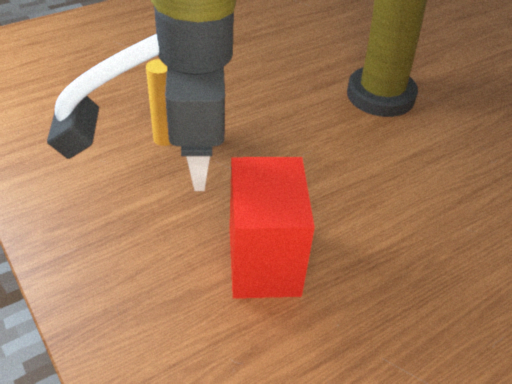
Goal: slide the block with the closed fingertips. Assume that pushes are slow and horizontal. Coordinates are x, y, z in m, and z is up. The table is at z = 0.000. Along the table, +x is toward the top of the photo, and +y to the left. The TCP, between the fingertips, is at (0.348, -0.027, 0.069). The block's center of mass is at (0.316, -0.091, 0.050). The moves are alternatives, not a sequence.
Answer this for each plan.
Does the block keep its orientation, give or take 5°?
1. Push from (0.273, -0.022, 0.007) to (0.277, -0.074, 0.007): No.
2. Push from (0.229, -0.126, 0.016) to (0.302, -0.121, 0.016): No.
